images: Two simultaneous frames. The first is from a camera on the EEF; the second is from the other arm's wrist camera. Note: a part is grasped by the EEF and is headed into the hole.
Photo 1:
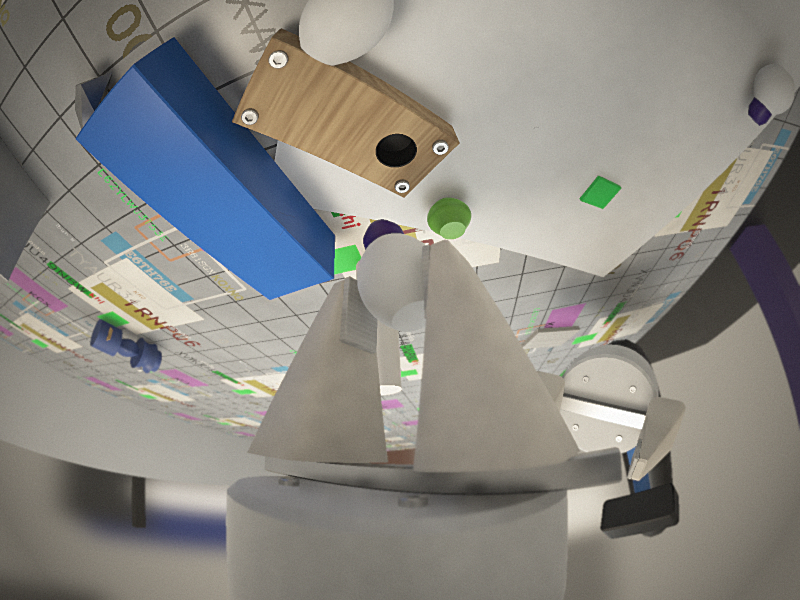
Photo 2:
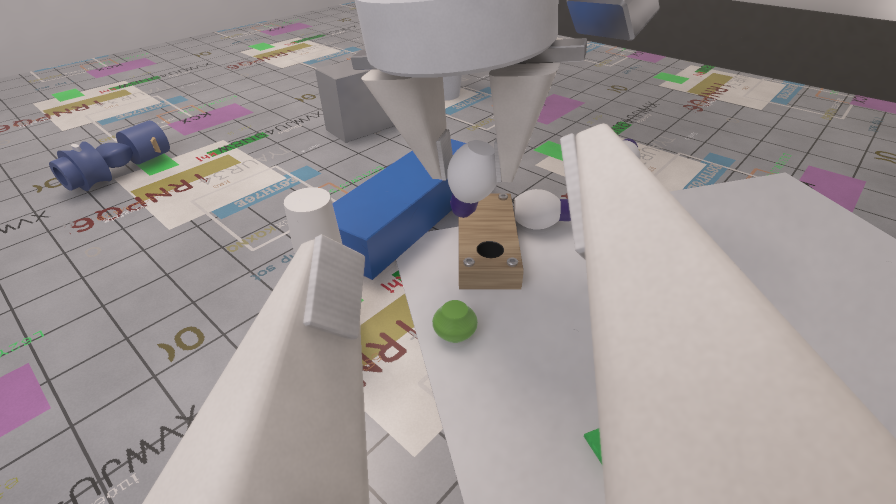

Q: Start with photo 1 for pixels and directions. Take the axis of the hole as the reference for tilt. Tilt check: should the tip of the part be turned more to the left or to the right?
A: right

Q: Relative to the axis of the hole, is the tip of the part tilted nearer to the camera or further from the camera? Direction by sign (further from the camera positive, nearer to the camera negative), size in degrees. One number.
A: 8

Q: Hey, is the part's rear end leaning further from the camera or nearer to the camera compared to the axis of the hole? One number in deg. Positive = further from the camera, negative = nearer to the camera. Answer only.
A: -8

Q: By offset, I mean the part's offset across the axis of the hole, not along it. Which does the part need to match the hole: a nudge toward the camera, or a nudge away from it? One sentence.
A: It needs a nudge toward the camera.

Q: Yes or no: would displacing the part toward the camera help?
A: Yes
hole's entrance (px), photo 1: [396, 151]
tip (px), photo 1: [379, 230]
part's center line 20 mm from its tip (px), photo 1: [395, 269]
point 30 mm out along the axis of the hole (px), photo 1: [404, 204]
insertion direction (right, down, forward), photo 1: [-0.09, -0.86, 0.51]
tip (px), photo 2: [461, 211]
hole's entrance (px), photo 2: [490, 249]
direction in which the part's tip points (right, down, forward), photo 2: [-0.22, 0.72, 0.66]
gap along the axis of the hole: 26.7 mm
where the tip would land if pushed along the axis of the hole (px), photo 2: [460, 252]
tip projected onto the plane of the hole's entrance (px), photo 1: [376, 182]

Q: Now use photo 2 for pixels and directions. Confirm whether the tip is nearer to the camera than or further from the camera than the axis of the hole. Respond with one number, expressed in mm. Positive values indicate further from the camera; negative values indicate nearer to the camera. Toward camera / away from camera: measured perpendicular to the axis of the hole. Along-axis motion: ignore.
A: -3.1

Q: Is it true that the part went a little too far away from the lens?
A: No
